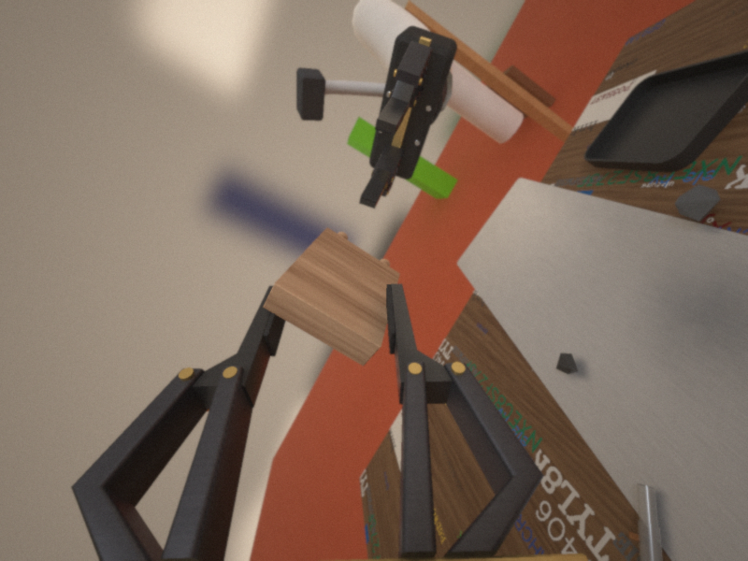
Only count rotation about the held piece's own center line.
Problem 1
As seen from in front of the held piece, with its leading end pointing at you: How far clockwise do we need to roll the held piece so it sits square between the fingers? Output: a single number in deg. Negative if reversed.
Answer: 31.4
